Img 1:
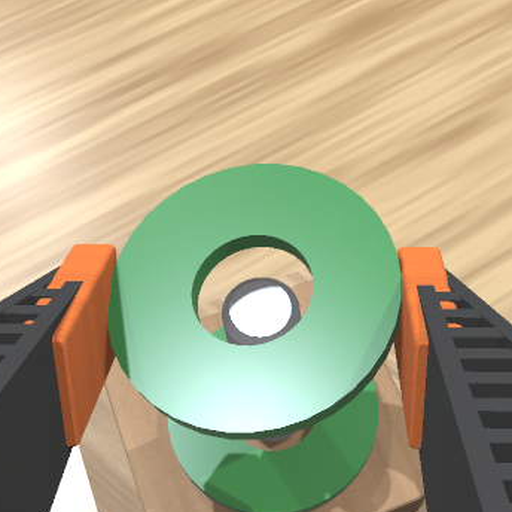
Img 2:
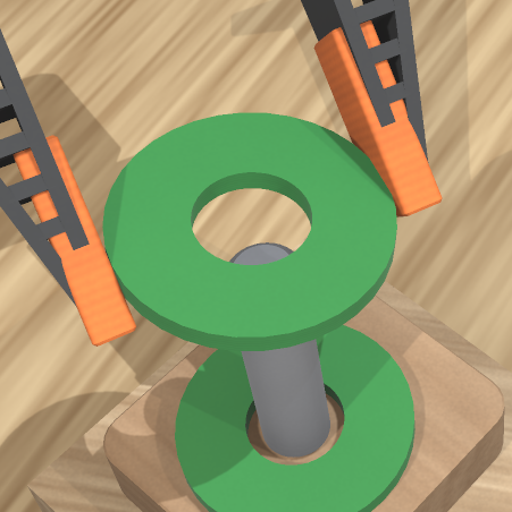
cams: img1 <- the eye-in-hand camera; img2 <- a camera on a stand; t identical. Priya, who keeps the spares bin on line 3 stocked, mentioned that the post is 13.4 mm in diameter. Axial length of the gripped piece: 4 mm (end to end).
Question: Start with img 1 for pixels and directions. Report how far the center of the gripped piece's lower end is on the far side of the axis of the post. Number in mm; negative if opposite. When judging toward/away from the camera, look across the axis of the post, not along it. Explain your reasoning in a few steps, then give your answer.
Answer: Img 1: bottom at (256, 299), post at (260, 308)
Img 2: bottom at (252, 233), post at (262, 270)
Let g be the gap along the axis, d the offset away from img 1's camera, and s the offset to the right in img 1
s ≈ -0.4 mm
In img 1 it looks 1.4 mm out along the axis: 0.43 g + 0.9 d = 1.4
In img 2 it looks 6.2 mm out along the axis: 0.58 g - 0.76 d - 0.3 s = 6.2
Solving: g = 7.7 mm, d = -2.1 mm
Final answer: -2.1
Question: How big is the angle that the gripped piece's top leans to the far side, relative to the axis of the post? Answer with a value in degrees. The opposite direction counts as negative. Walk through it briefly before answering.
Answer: If it were straight, the gripped piece would be seen about 26° from end-on
It's seen about 28° from end-on
Its top leans 28 - 26 = 2° to the far side, so its bottom points to the near side
Final answer: 2
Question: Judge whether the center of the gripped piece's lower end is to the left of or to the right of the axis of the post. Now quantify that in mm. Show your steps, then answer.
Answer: Bottom at (256, 299), post at (260, 308)
Gap along the axis ≈ 7.8 mm
Pushed straight on, it lands at (259, 320)
Its miss has a component of 2.5 px left
Scale that way ≈ 5.97 px/mm
Offset = 2.5 / 5.97 = 0.4 mm
Final answer: left, 0.4 mm
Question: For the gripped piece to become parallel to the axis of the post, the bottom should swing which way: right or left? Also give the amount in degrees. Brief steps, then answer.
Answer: Bottom at (256, 299)
10 mm back along its center line: (244, 271)
If it were straight, that would be at (252, 270)
The difference has a component of 8.6 px left
At about 6.7 px/mm, that's 8.6 / 6.7 = 1.3 mm
Its top leans asin(1.3 / 10) = 7° that way, so its bottom points right
Final answer: left, 7°
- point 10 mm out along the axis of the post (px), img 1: (257, 281)
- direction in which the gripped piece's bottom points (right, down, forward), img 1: [0.11, 0.43, 0.90]
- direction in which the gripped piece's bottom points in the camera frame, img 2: [-0.10, 0.65, 0.75]
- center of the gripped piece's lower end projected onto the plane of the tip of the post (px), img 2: (258, 260)
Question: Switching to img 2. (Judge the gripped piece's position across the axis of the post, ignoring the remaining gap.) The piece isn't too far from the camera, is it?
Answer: Yes, it is.
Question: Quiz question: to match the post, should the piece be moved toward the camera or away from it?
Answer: Toward it
